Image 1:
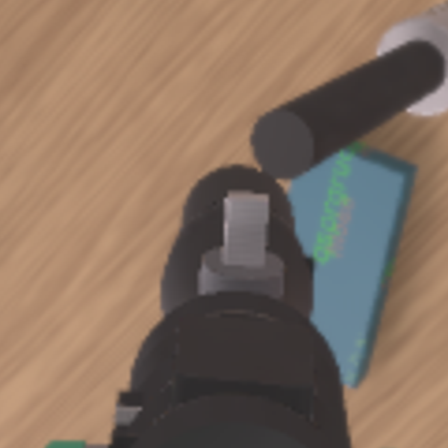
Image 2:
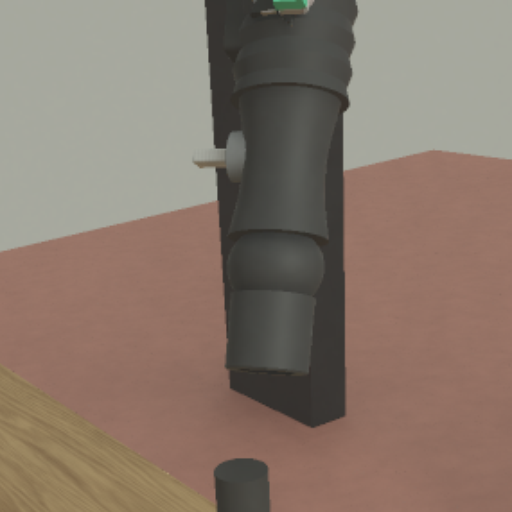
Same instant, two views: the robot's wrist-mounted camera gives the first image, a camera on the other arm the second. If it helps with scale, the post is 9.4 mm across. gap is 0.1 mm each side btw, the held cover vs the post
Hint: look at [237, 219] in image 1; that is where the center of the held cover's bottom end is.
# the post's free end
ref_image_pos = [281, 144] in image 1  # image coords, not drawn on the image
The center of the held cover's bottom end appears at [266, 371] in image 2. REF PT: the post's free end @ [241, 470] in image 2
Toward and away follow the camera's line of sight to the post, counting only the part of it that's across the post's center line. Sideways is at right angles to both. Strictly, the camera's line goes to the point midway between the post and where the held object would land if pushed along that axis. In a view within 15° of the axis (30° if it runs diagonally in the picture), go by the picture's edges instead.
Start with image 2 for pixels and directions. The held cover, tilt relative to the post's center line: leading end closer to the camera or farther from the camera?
Closer
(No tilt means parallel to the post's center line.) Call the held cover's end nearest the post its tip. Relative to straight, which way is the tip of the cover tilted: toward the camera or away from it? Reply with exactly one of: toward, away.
toward
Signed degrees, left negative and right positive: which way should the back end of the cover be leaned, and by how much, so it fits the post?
-8.0°
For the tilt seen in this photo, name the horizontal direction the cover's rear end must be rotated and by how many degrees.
Left, 8.0°
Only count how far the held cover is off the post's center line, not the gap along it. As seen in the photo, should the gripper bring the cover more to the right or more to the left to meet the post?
It should bring it more to the left.
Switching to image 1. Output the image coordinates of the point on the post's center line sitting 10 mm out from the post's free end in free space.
[249, 162]
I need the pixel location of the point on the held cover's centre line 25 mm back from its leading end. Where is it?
[236, 307]
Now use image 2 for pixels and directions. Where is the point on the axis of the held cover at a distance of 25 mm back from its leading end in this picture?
[279, 219]
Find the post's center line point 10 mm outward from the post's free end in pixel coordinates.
[237, 417]
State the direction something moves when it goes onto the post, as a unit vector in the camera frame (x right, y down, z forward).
[0.10, 0.88, 0.46]
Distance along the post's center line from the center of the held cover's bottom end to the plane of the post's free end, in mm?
18 mm
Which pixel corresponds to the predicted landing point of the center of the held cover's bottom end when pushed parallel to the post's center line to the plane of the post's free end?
[270, 466]
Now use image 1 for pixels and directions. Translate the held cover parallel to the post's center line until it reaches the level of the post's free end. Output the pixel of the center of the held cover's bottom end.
[295, 183]
